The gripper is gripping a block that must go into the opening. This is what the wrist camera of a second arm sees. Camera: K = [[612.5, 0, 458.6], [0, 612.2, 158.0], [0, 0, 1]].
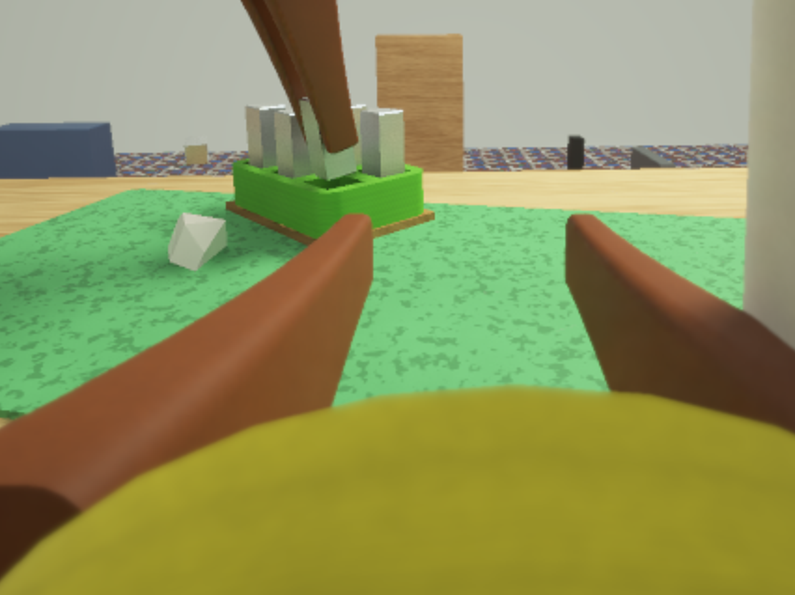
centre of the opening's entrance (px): (333, 181)
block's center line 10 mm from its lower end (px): (331, 156)
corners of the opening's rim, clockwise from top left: (301, 181), (339, 174), (365, 181), (327, 190)
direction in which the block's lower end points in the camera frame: [0.11, 0.95, 0.29]
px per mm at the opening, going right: 1.9
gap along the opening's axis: 4.4 mm
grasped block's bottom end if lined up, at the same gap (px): (333, 173)
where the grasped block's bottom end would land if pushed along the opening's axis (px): (335, 181)
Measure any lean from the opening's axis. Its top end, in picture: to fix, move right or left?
right
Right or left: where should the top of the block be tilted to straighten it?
right
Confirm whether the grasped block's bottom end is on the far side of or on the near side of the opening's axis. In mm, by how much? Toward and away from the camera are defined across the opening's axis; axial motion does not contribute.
Hard to tell from this view: probably between 14.0 mm to the near side and 3.0 mm to the far side. A closer look or another angle would help.
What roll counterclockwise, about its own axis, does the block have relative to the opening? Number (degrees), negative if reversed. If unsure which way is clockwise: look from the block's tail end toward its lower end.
-7
